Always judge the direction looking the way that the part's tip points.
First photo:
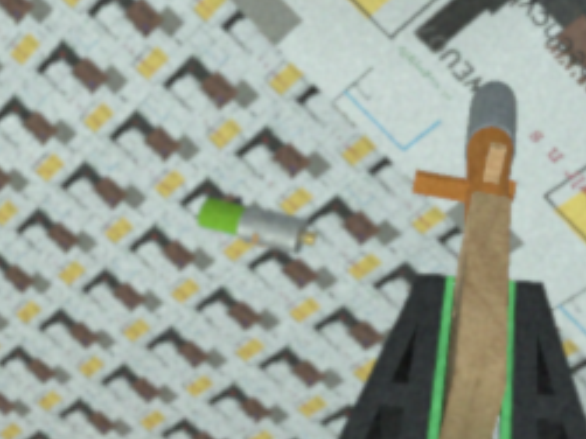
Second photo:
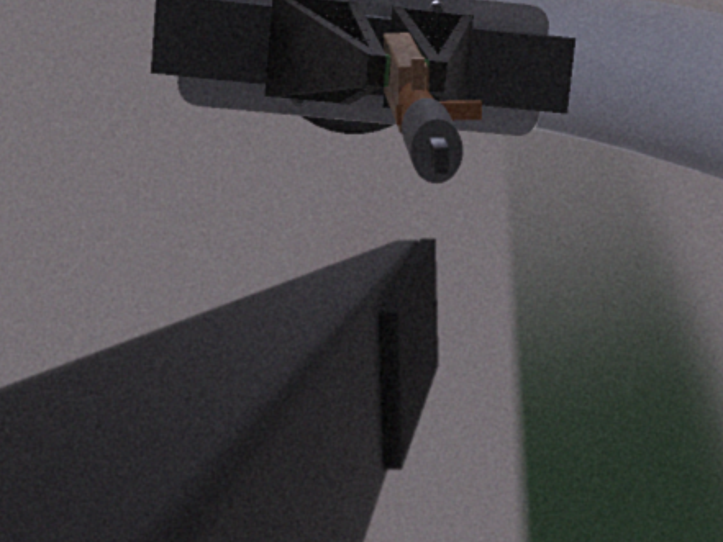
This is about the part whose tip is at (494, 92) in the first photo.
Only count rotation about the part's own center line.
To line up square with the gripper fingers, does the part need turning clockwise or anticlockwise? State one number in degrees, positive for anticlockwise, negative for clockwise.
+7

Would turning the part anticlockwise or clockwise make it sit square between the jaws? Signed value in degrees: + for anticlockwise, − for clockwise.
+7
